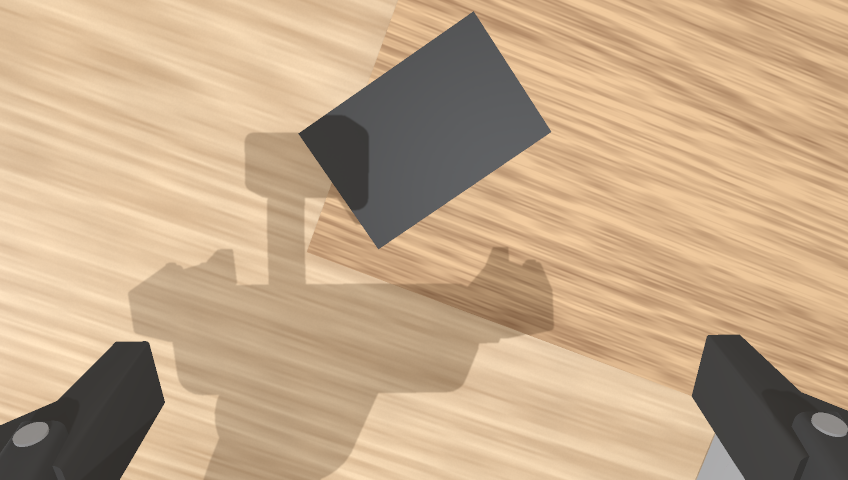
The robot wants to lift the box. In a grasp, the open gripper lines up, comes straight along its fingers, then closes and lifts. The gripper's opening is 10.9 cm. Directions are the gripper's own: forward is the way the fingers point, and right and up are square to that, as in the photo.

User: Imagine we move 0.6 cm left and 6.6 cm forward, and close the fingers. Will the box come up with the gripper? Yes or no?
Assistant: No
